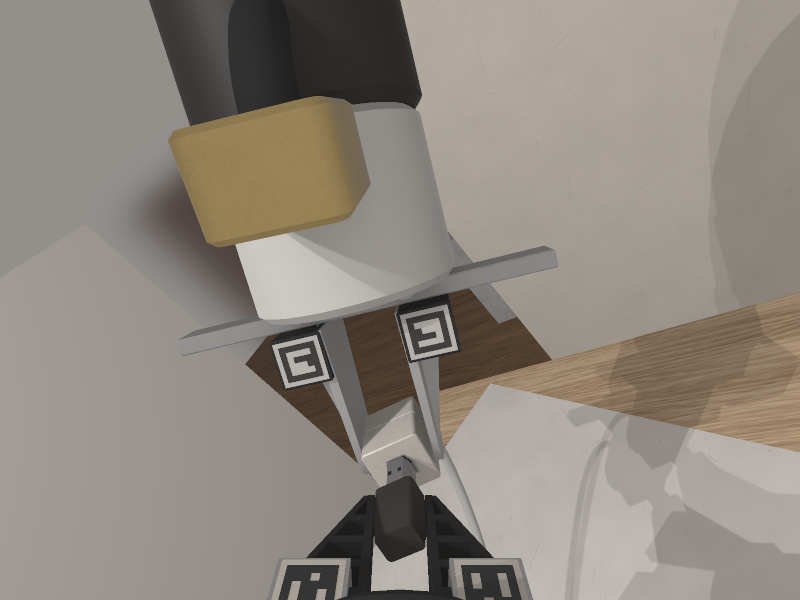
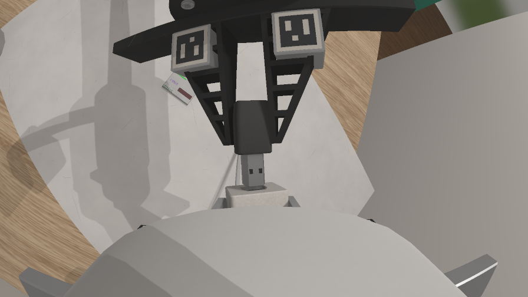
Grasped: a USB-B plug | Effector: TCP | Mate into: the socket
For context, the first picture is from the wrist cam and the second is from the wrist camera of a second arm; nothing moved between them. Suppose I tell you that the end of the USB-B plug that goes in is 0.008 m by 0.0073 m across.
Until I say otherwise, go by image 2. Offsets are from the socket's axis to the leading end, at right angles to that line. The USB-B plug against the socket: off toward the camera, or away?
toward the camera
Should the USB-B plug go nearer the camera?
No
